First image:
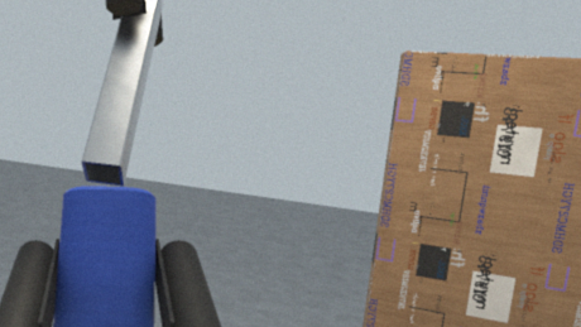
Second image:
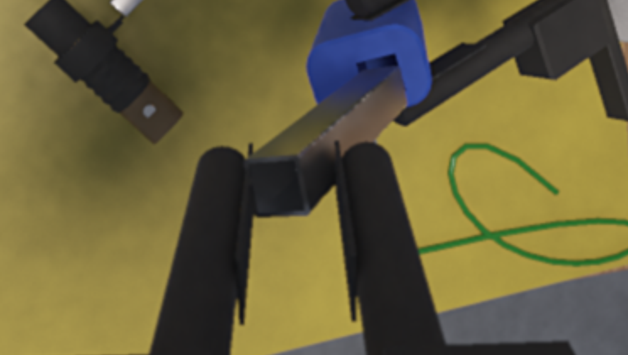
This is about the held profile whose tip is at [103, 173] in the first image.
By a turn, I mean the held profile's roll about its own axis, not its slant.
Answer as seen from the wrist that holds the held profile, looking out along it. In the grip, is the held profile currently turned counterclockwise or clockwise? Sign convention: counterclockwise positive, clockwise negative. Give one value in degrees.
11

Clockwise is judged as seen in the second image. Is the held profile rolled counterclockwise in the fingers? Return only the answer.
Yes

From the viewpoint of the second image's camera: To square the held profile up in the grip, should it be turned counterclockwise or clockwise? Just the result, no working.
Clockwise
